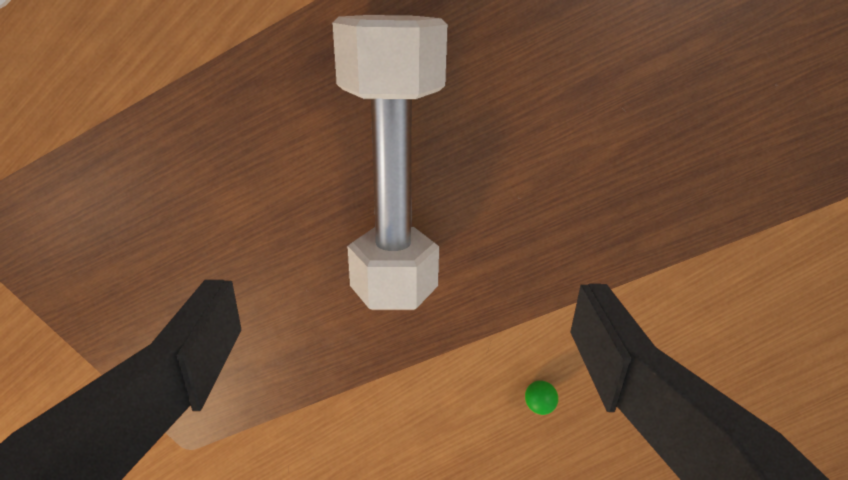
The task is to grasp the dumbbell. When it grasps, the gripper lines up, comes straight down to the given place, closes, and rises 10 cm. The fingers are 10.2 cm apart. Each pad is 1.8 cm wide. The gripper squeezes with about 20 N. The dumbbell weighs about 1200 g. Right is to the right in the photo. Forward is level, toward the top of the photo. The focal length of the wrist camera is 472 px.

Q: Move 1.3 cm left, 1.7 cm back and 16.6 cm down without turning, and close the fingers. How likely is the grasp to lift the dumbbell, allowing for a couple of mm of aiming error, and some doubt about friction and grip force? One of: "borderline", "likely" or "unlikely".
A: borderline
